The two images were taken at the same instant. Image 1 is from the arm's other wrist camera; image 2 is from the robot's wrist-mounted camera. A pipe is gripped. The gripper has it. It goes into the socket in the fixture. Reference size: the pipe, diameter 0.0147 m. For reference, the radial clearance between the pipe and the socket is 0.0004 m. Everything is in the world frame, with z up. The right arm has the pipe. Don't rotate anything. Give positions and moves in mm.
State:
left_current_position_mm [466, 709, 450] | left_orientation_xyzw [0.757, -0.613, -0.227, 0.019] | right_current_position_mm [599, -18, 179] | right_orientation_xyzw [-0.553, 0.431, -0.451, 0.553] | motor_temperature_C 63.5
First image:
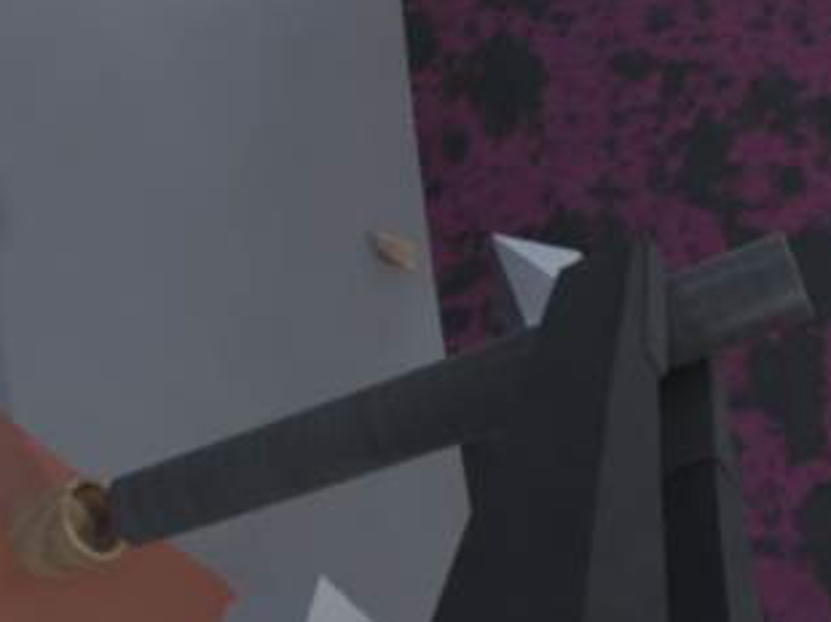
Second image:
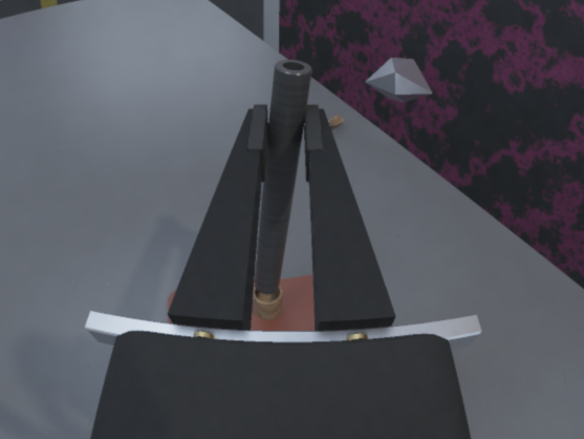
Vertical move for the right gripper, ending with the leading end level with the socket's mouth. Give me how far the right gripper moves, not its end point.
[0, 0, -13]

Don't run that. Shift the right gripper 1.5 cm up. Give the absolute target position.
[599, -18, 194]
